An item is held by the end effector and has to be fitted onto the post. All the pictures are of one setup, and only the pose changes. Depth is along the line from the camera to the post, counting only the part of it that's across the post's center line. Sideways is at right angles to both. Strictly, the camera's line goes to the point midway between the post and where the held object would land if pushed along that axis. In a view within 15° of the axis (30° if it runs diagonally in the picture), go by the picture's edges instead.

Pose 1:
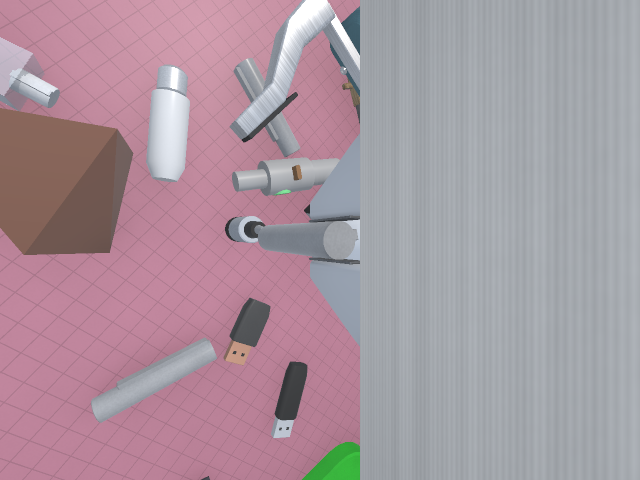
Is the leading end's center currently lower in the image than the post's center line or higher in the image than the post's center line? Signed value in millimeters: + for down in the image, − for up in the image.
4

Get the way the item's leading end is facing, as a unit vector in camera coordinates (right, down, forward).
[-0.52, -0.02, 0.85]

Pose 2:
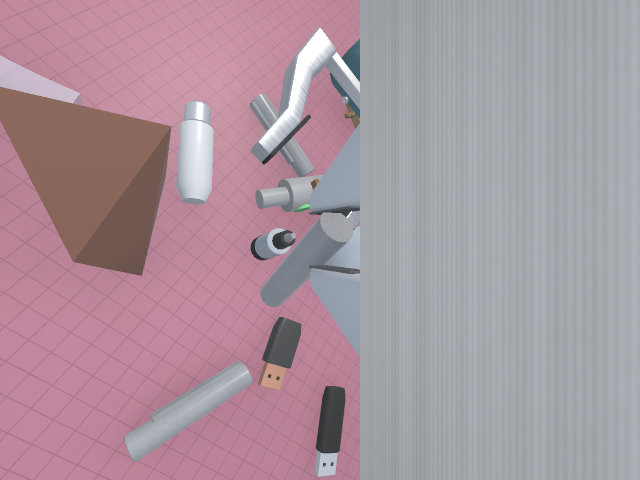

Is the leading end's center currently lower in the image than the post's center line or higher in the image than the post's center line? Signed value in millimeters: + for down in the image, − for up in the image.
24

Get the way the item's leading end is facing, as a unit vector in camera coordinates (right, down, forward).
[-0.47, 0.51, 0.72]

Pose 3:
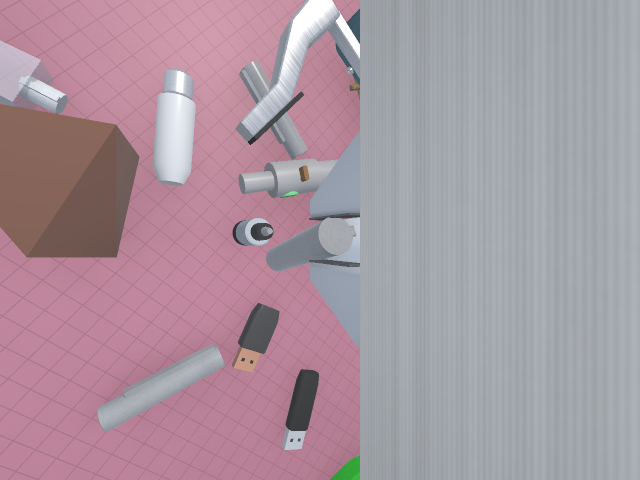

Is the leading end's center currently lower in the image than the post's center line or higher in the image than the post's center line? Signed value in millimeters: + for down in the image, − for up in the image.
13

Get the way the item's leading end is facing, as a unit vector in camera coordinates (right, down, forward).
[-0.43, 0.18, 0.88]

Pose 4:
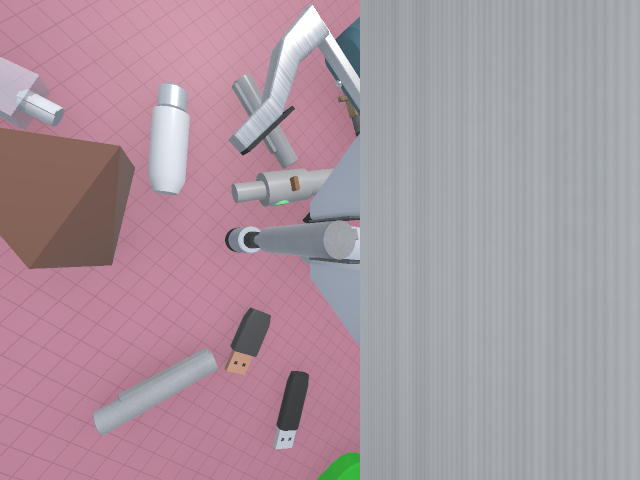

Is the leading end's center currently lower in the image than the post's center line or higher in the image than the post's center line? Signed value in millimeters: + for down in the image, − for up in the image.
0

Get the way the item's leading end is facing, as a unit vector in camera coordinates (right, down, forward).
[-0.53, 0.00, 0.85]

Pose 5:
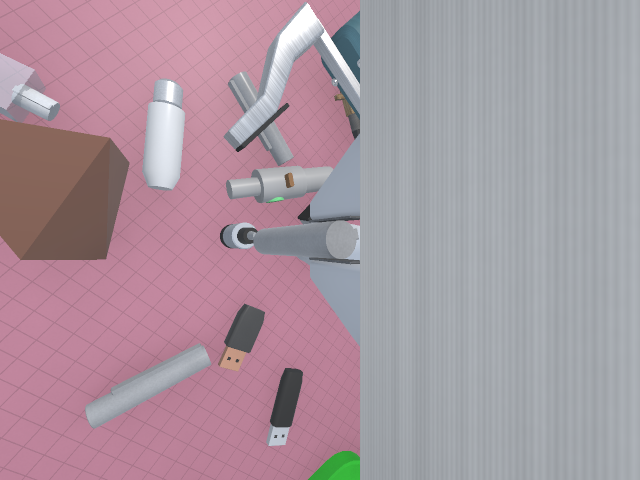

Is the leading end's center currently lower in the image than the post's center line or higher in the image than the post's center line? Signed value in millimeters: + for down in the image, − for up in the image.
3

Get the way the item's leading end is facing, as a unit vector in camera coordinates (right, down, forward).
[-0.56, 0.01, 0.83]

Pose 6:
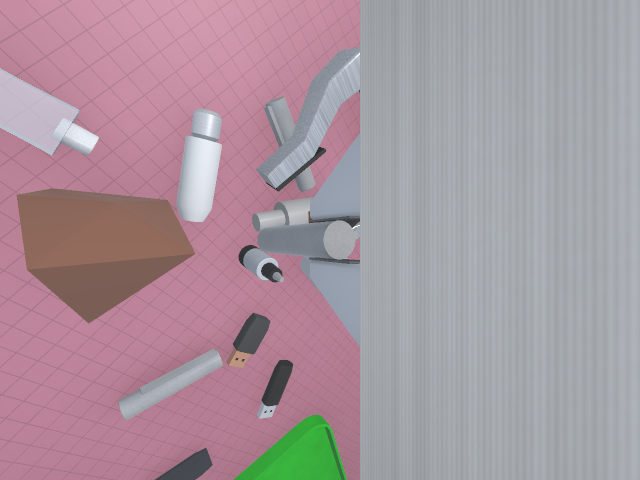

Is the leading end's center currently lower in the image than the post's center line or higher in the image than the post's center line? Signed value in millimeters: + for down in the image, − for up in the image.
-13

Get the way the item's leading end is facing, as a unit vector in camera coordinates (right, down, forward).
[-0.53, 0.00, 0.85]
